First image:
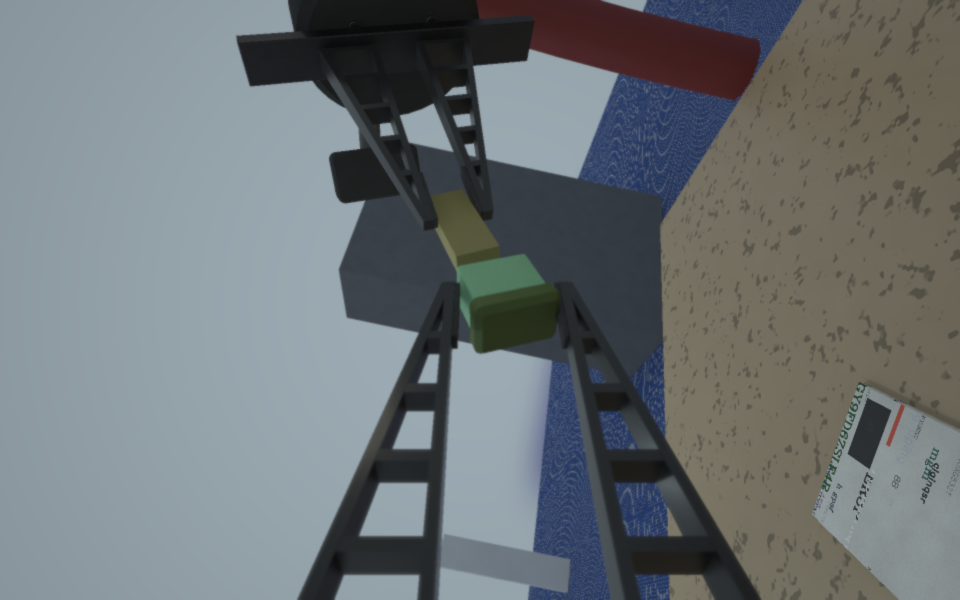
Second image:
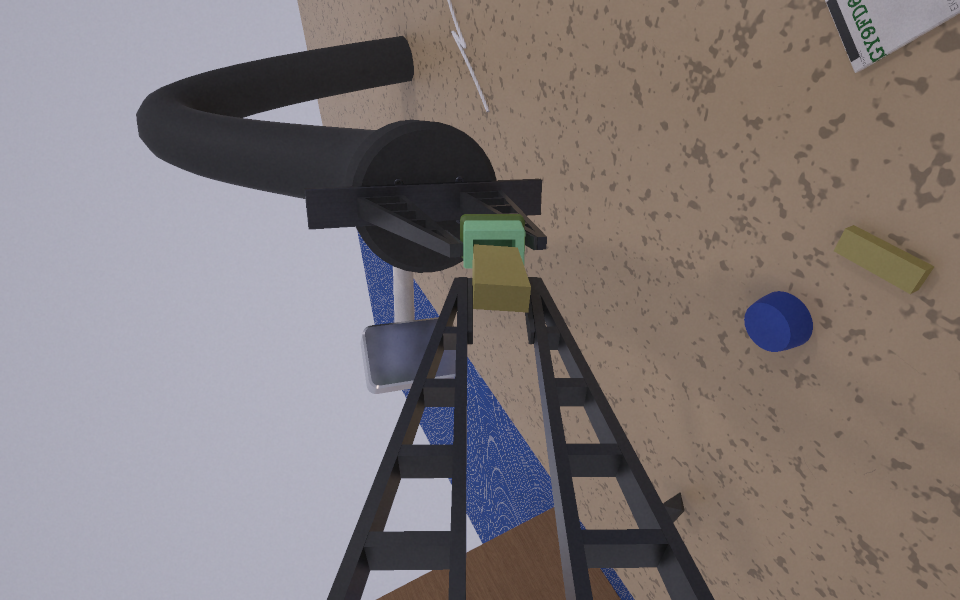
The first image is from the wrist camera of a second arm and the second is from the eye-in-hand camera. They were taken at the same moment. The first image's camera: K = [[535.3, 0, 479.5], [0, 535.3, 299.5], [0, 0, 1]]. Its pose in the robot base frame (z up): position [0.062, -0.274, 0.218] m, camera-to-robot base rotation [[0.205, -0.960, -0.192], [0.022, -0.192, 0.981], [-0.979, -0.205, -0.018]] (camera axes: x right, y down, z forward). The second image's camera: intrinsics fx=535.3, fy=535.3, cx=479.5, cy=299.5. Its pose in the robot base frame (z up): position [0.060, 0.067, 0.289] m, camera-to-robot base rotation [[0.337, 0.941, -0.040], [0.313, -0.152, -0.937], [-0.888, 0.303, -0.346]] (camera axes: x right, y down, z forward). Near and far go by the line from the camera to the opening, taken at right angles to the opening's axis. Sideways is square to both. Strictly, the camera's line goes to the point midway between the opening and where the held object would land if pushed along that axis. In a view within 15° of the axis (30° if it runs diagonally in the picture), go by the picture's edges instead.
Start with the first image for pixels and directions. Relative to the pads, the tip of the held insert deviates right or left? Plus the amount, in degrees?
0.0°
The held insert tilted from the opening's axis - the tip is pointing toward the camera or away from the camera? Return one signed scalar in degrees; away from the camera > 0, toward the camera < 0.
0.0
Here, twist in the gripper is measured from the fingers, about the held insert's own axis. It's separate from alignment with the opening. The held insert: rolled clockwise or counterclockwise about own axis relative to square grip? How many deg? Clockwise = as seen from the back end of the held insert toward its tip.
Clockwise, 4.0°
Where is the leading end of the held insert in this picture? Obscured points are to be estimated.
(478, 260)
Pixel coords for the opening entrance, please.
(491, 278)
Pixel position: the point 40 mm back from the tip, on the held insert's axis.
(446, 204)
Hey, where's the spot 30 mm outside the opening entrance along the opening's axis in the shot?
(463, 230)
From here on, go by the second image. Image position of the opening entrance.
(494, 249)
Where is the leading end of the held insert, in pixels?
(494, 256)
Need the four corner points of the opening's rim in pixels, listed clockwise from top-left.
(473, 239), (515, 239), (515, 259), (473, 259)
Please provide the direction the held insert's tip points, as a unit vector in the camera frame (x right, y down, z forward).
[-0.02, -0.34, 0.94]
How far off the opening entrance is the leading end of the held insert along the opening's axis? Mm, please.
11.8 mm
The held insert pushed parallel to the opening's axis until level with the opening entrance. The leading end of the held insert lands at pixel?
(493, 247)
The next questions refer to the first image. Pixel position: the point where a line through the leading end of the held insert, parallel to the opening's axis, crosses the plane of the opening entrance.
(490, 280)
